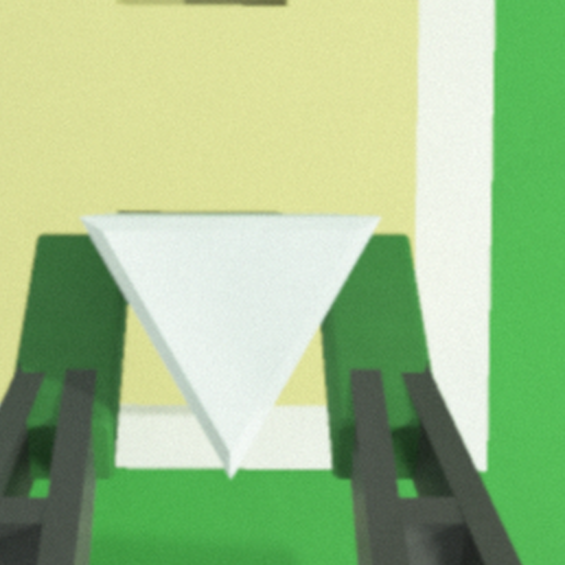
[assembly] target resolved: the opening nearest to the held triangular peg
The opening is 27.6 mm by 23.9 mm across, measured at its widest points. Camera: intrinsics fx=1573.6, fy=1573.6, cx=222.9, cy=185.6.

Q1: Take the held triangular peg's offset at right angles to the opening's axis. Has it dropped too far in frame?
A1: No

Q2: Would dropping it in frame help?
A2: Yes

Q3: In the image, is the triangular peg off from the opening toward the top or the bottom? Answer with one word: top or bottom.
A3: top

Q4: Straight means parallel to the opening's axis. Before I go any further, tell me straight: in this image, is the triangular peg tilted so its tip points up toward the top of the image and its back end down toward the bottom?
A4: No

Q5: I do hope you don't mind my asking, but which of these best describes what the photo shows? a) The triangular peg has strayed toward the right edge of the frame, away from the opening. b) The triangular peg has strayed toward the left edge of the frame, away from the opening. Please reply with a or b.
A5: a
